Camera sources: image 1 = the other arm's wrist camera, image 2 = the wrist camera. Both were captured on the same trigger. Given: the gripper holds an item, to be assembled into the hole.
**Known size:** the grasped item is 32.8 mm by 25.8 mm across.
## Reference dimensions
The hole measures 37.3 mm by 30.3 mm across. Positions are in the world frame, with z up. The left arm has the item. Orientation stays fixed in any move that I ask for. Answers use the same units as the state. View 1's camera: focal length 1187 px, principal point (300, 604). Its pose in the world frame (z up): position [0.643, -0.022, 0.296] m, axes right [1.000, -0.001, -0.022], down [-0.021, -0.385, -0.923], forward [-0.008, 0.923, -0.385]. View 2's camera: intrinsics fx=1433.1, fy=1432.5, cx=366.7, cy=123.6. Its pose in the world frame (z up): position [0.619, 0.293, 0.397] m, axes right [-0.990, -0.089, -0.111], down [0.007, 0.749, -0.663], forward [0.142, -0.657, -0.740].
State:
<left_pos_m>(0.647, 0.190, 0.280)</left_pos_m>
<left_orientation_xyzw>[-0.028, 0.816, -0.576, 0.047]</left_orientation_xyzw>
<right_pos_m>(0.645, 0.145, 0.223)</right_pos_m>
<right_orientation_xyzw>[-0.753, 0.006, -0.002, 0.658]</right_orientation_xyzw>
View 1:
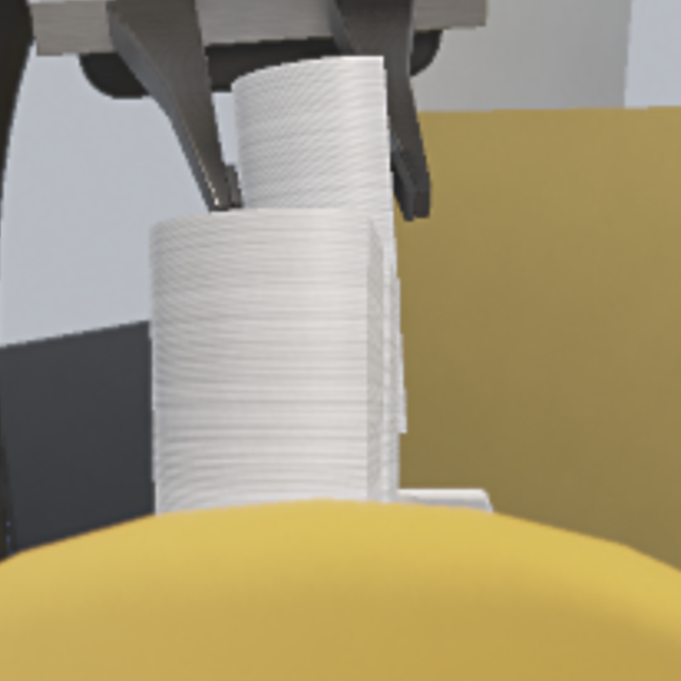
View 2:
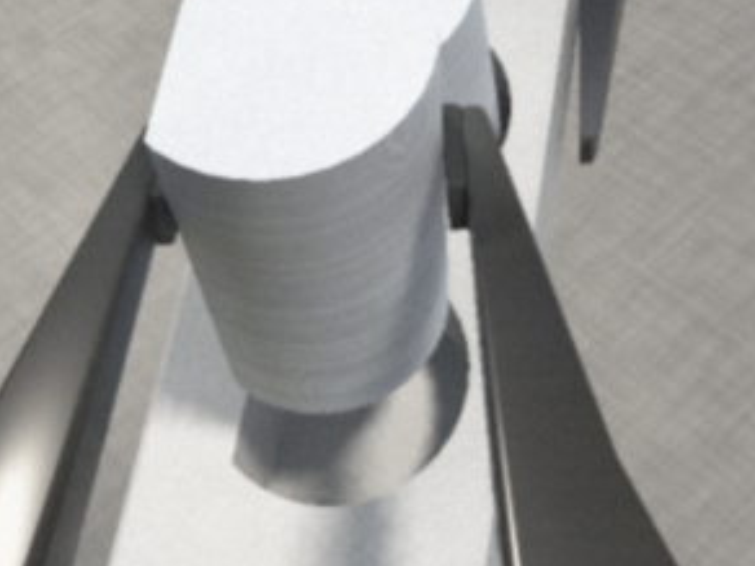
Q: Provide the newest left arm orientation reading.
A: [-0.028, 0.816, -0.576, 0.047]

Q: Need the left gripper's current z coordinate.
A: 0.280

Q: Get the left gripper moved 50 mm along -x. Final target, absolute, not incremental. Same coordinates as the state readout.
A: (0.597, 0.190, 0.280)
